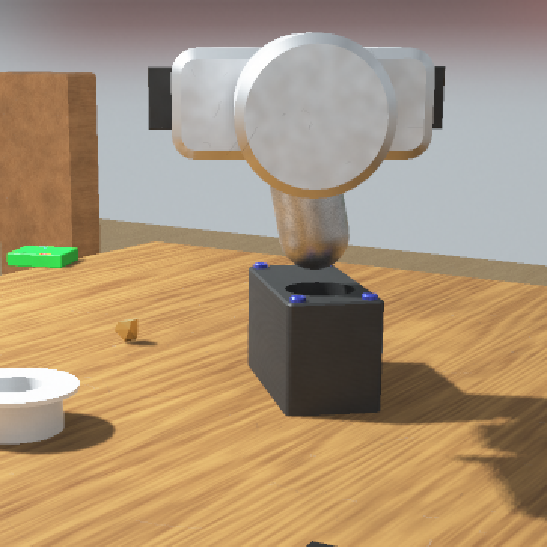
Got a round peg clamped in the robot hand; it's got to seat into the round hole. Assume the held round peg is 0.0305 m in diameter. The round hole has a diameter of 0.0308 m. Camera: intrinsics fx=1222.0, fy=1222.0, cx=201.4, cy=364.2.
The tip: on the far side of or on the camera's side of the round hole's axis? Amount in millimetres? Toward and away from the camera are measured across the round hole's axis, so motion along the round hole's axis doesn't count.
Unclear from this view: probably between 7.0 mm to the camera's side and 7.0 mm to the far side. I'd look again from closer, or from another side.
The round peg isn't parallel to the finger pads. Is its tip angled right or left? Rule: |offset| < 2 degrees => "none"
Right
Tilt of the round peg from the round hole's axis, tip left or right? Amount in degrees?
11 degrees right
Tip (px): [320, 268]
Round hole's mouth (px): [319, 288]
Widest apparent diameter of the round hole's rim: 70 px
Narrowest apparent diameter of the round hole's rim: 14 px
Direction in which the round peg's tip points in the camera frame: [0.20, 0.95, 0.24]
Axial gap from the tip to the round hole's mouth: 9.3 mm
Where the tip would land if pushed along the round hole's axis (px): [319, 288]
